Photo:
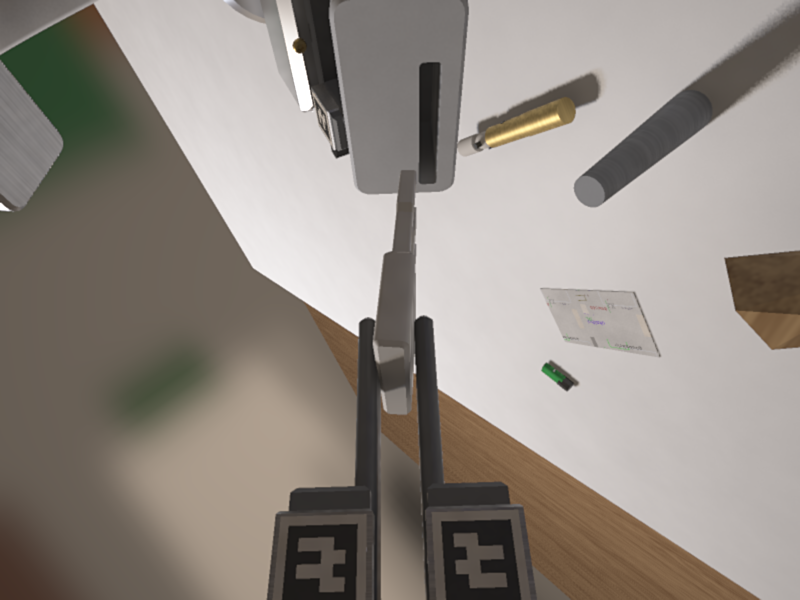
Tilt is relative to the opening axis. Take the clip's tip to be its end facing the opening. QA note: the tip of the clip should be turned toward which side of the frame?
Left
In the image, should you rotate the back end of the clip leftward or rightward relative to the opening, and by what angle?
Rightward, 5.7°
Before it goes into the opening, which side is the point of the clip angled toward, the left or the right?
It's angled toward the right.
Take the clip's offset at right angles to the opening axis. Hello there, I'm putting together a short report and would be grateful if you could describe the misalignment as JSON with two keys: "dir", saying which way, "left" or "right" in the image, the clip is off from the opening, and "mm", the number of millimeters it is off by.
{"dir": "left", "mm": 7}
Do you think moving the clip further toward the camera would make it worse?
No
